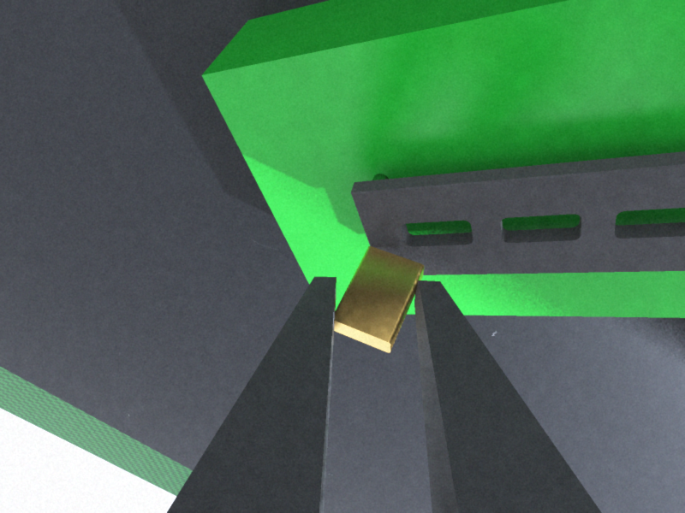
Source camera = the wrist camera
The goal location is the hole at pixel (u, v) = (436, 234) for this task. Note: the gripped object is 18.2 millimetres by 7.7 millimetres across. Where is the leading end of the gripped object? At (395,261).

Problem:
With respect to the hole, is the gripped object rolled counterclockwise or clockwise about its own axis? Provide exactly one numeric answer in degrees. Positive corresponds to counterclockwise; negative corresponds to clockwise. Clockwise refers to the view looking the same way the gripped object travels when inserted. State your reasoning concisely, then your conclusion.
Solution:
Across its leading end, its midline runs from (368,251) to (423,271)
Matched to the hole, that would run from (369,257) to (423,266)
So it's rolled about 17° clockwise
=> -17

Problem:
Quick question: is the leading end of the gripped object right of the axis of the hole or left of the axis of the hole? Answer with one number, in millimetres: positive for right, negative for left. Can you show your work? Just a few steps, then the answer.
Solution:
Leading end at (395,261), hole at (436,234)
Gap along the axis ≈ 4.8 mm
Pushed straight in, it lands at (398,250)
Its miss has a component of 34.9 px left
Scale that way ≈ 3.32 px/mm
Offset = 34.9 / 3.32 = 10.5 mm
=> -10.5

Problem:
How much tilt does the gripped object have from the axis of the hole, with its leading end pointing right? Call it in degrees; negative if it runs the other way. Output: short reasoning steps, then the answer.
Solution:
Leading end at (395,261)
20 mm back along its center line: (370,315)
If it were straight, that would be at (383,313)
The difference has a component of 13.8 px left
At about 3.52 px/mm, that's 13.8 / 3.52 = 3.9 mm
Its tail end leans asin(3.9 / 20) = 11° that way, so its leading end points right
=> 11

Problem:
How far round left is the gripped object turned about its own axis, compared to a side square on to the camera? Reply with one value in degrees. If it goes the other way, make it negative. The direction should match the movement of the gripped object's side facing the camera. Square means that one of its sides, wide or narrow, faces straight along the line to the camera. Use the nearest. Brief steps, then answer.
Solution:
Across its leading end, its midline runs from (368,251) to (423,271)
Square to the camera, that would run from (368,249) to (422,274)
So it's rolled about 11° left
=> 11

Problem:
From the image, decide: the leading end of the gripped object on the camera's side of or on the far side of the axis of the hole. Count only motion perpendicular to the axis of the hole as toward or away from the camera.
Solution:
Far side

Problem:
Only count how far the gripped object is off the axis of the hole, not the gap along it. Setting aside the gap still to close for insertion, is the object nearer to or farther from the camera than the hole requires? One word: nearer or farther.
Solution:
farther

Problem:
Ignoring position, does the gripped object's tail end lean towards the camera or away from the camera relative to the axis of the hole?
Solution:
Away

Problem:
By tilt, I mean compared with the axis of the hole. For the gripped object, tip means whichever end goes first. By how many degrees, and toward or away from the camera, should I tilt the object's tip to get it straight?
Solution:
10 degrees, away from the camera.

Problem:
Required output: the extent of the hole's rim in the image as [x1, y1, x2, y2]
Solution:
[399, 219, 474, 247]

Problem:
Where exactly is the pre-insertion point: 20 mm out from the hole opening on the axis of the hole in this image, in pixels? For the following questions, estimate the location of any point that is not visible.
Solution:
(428,285)

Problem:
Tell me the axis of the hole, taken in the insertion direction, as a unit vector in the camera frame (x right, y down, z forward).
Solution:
[0.24, -0.72, 0.65]

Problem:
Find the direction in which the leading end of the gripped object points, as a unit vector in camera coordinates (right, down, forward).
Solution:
[0.42, -0.78, 0.47]

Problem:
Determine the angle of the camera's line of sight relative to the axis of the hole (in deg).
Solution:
45°
